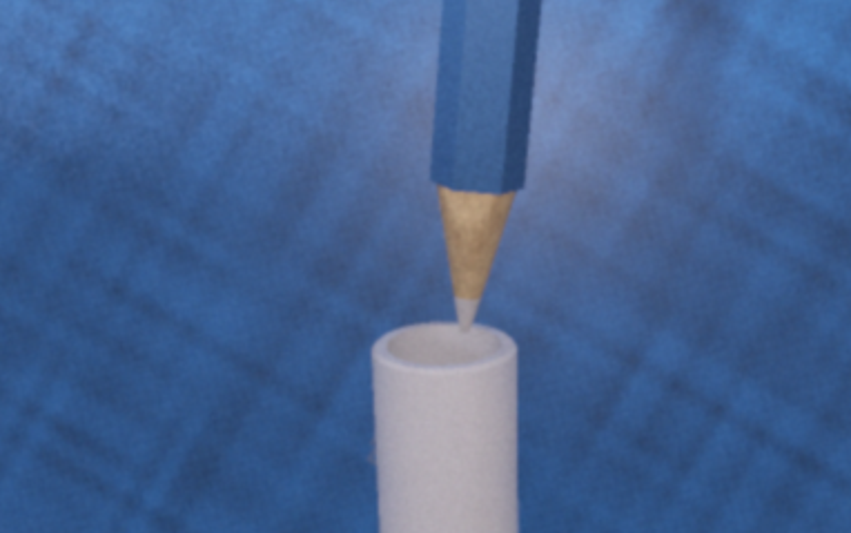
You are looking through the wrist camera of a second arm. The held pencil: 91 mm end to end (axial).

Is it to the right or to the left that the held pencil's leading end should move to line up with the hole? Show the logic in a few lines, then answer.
Leading end at (464, 331), hole at (444, 344)
Gap along the axis ≈ 0.2 mm
Pushed straight in, it lands at (464, 333)
Its miss has a component of 20.9 px to the right
Scale that way ≈ 9.84 px/mm
Offset = 20.9 / 9.84 = 2.1 mm
=> left

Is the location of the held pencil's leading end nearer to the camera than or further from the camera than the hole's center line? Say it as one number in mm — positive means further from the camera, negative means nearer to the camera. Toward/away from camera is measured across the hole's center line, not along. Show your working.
Leading end at (464, 331), hole at (444, 344)
Gap along the axis ≈ 0.2 mm
Pushed straight in, it lands at (464, 333)
Its miss has a component of 10.6 px further from the camera
Scale that way ≈ 3.37 px/mm
Offset = 10.6 / 3.37 = 3.1 mm
=> 3.1

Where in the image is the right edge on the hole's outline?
(501, 343)

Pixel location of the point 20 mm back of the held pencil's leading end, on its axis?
(480, 138)

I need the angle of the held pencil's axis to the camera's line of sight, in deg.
72
